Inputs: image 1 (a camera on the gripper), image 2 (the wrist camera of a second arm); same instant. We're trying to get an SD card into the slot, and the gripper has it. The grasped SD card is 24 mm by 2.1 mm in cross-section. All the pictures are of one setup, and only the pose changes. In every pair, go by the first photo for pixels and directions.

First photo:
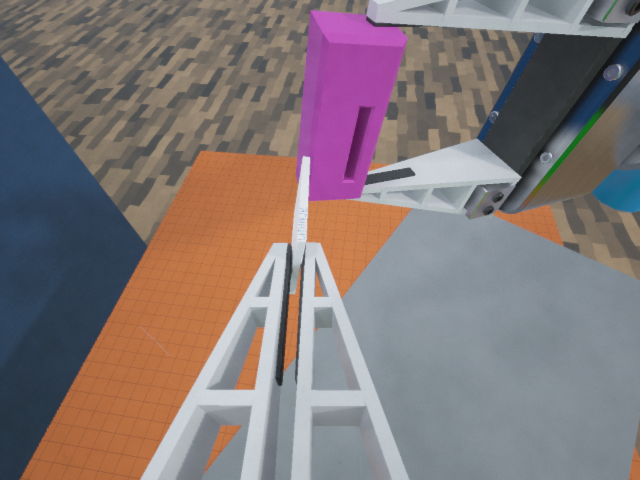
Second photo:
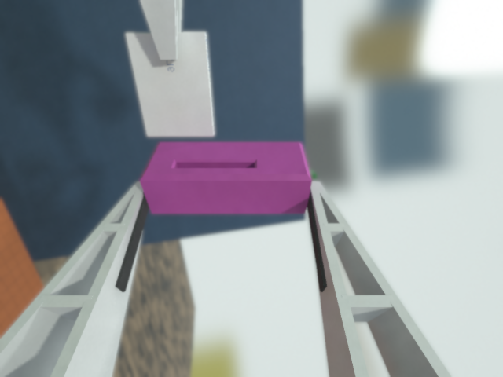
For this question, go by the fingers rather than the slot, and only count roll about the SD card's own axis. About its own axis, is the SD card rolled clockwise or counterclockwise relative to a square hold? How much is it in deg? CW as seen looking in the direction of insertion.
10.5° clockwise
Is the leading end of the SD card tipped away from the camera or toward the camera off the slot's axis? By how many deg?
4.5° away
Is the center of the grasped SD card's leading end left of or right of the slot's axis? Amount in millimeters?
20 mm left
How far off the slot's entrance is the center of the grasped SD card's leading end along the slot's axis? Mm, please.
1 mm

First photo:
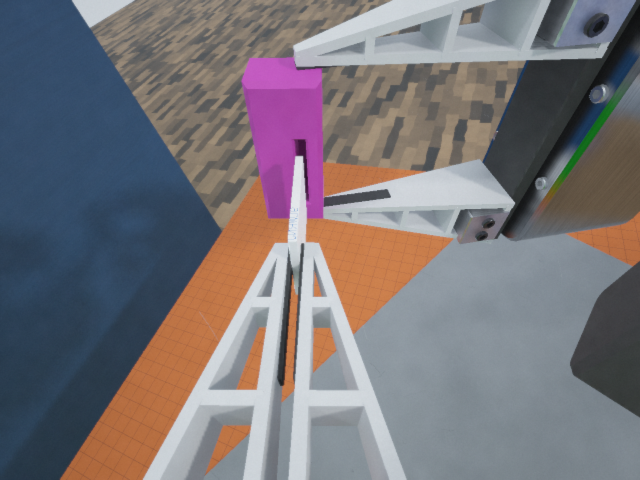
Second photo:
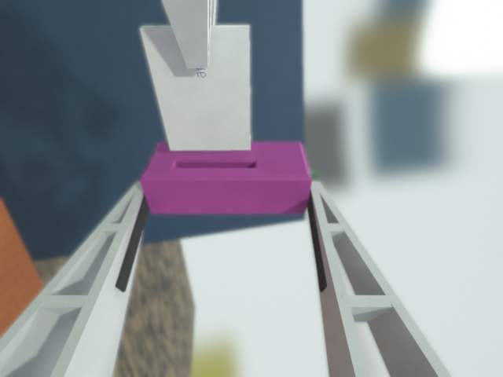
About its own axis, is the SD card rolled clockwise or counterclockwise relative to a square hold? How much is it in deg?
0.0°
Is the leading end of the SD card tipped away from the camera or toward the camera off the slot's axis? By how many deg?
0.3° toward
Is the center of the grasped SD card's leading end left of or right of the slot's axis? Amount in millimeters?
0 mm
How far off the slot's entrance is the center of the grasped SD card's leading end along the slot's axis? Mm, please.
6 mm
